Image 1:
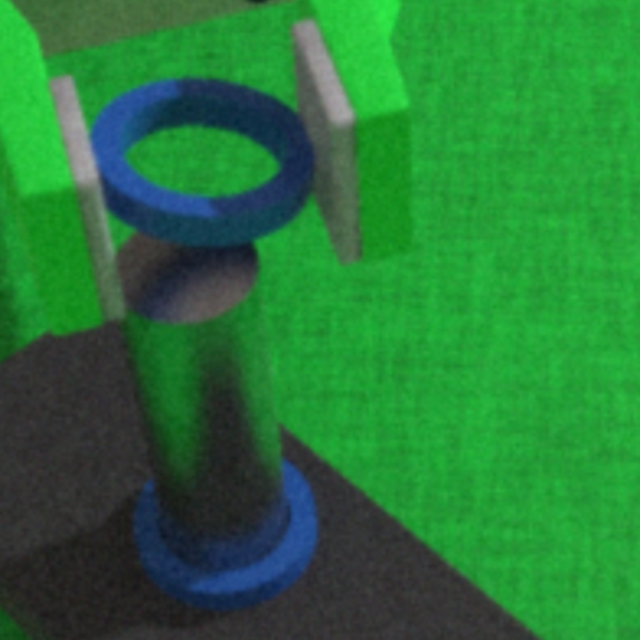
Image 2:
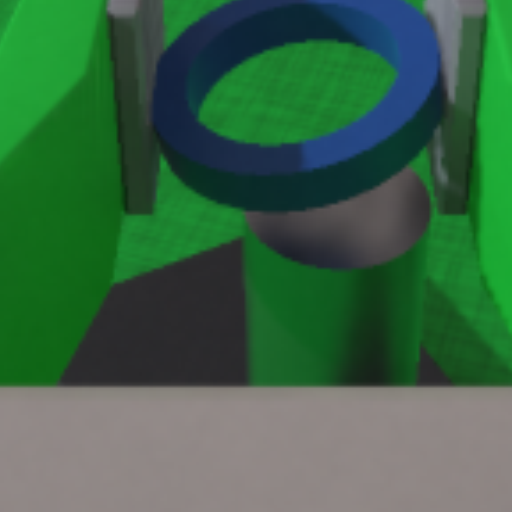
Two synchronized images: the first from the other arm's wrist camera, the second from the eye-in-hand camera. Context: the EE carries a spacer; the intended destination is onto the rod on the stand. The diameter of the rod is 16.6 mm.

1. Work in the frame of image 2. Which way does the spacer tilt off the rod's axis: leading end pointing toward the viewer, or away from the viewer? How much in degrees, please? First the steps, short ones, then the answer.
If it were straight, the spacer would be seen about 53° from end-on
It's seen about 50° from end-on
Its top leans 53 - 50 = 3° toward the viewer, so its leading end points away from the viewer
Final answer: 3° away

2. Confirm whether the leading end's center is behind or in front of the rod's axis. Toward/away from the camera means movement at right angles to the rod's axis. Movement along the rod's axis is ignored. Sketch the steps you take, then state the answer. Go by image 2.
Image 2: leading end at [300, 108], rod at [336, 201]
Image 1: leading end at [200, 176], rod at [184, 267]
Let g be the gap along the axis, d the offset away from image 2's camera, and s the offset to the right in image 2
s ≈ -3.3 mm
In image 2 it looks 7.4 mm out along the axis: 0.75 g + 0.66 d + 0.01 s = 7.4
In image 1 it looks 9.2 mm out along the axis: 0.7 g - 0.72 d - 0.04 s = 9.2
Solving: g = 11.3 mm, d = -1.6 mm
Final answer: in front

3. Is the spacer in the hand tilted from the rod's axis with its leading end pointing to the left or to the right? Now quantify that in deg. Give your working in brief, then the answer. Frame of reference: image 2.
Leading end at [300, 108]
10 mm back along its center line: [278, 11]
If it were straight, that would be at [302, 5]
The difference has a component of 23.3 px to the left
At about 12.86 px/mm, that's 23.3 / 12.86 = 1.8 mm
Its top leans asin(1.8 / 10) = 10° that way, so its leading end points to the right
Final answer: 10° right
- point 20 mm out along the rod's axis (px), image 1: [163, 131]
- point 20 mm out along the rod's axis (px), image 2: [343, 9]
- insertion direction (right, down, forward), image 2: [0.00, 0.85, 0.53]
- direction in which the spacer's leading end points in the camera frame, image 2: [0.18, 0.80, 0.57]
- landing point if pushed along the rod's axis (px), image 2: [299, 213]
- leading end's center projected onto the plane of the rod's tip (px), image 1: [210, 251]
